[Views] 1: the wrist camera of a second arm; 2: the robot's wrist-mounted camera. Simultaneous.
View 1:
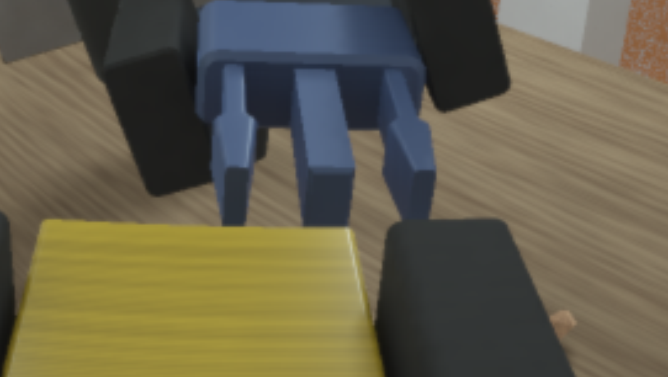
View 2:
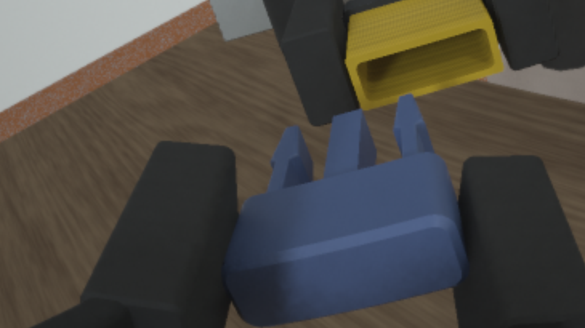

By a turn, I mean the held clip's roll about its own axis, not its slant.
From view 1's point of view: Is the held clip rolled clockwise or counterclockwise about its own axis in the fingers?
Clockwise

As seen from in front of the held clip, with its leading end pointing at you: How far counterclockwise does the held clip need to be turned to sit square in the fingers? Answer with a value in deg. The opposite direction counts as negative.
20
